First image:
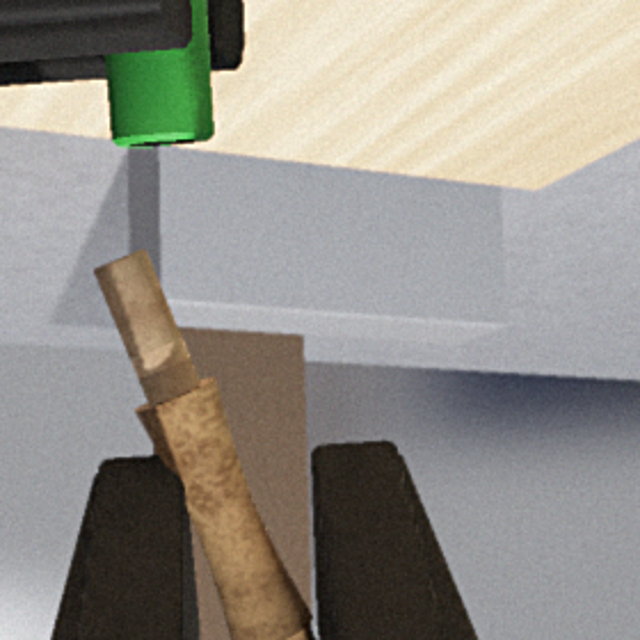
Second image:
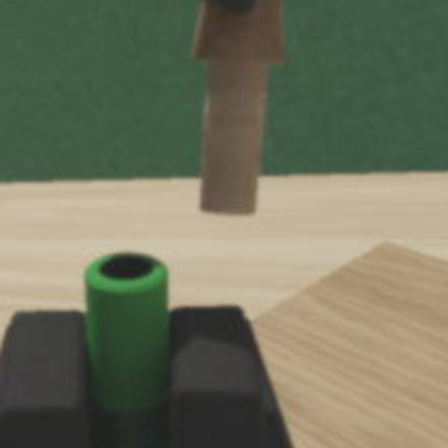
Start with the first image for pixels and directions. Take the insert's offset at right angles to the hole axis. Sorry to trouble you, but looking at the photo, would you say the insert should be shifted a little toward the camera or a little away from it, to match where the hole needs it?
toward
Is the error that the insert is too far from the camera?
Yes
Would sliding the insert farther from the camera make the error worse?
Yes
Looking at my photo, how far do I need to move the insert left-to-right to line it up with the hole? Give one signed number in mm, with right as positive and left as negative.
+4.1 mm
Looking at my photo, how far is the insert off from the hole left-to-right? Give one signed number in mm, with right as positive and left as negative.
-4.1 mm
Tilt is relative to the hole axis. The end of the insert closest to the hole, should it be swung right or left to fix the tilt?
It should be swung right.
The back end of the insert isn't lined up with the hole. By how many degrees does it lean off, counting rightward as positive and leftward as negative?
+18.2°
